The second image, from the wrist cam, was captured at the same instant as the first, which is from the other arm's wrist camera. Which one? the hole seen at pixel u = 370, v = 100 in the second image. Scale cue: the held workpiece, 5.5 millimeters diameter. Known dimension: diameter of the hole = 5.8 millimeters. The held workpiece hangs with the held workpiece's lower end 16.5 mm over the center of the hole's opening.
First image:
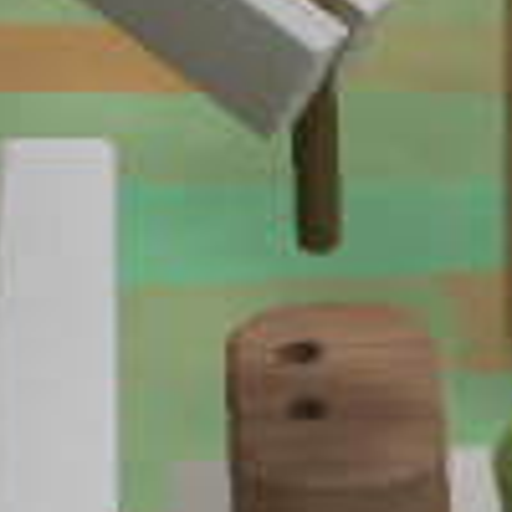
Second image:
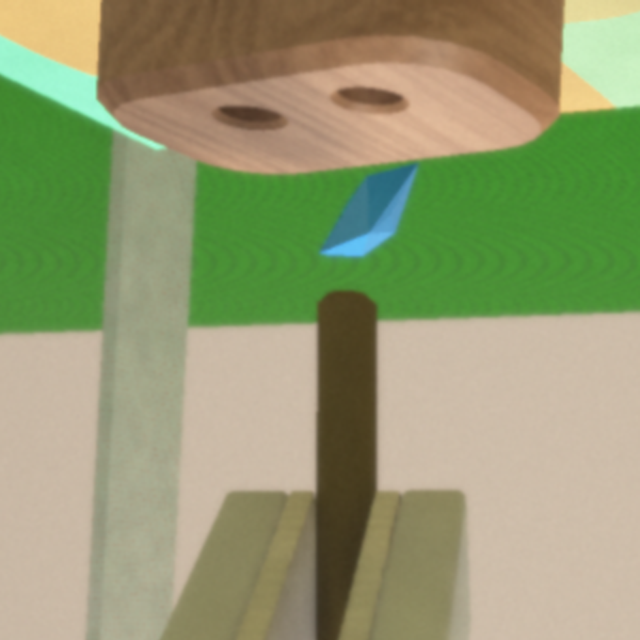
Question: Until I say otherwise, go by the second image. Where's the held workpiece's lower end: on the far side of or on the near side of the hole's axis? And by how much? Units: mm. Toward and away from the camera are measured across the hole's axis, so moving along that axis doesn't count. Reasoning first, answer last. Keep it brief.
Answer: The second image: leading end at (347, 294), hole at (370, 100)
The first image: leading end at (319, 248), hole at (297, 349)
Let g be the gap along the axis, d the offset away from the second image's camera, and s the offset to the right in the second image
s ≈ -1.2 mm
In the second image it looks 17.1 mm out along the axis: 0.95 g + 0.32 d = 17.1
In the first image it looks 3.1 mm across the axis (right is positive): 0.81 d + 0.59 s = 3.1
Solving: g = 16.4 mm, d = 4.7 mm
So: Far side, 4.7 mm

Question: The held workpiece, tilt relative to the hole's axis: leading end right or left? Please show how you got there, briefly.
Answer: Leading end at (347, 294)
20 mm back along its center line: (346, 512)
If it were straight, that would be at (336, 512)
The difference has a component of 10.8 px right
At about 11.11 px/mm, that's 10.8 / 11.11 = 1.0 mm
Its tail end leans asin(1.0 / 20) = 3° that way, so its leading end points left
So: Left
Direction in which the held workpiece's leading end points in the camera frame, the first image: [0.06, 0.90, 0.43]
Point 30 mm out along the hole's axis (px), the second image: (353, 436)
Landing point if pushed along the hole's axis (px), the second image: (356, 116)
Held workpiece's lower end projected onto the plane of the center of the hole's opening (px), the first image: (323, 363)

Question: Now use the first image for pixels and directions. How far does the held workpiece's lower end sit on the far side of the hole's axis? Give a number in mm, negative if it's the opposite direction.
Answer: -3.7

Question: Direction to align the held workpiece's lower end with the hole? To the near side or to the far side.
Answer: Far side
